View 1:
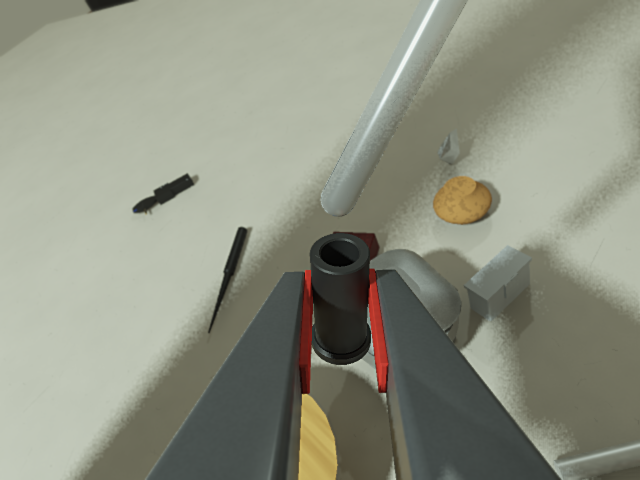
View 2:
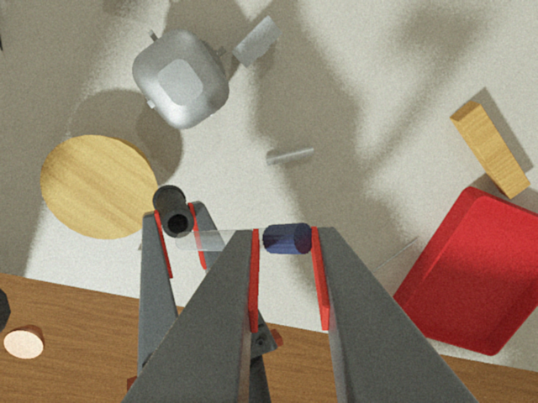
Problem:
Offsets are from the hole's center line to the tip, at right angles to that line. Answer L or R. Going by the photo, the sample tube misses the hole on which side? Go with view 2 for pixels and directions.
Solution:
L

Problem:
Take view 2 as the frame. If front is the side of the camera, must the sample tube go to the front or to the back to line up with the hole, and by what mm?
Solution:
To the front, 2 mm.

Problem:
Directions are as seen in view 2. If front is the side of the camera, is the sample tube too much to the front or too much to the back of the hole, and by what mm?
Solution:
Too much to the back, 2 mm.

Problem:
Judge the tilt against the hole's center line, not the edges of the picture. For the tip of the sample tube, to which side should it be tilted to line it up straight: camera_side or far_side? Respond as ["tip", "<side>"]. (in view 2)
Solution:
["tip", "camera_side"]

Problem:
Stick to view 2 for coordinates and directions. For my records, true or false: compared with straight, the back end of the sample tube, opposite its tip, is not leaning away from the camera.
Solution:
True

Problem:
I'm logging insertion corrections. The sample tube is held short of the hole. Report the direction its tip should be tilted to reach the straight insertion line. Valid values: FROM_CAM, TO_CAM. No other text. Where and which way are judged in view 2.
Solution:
TO_CAM

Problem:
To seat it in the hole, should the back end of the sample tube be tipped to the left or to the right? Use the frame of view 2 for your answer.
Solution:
left
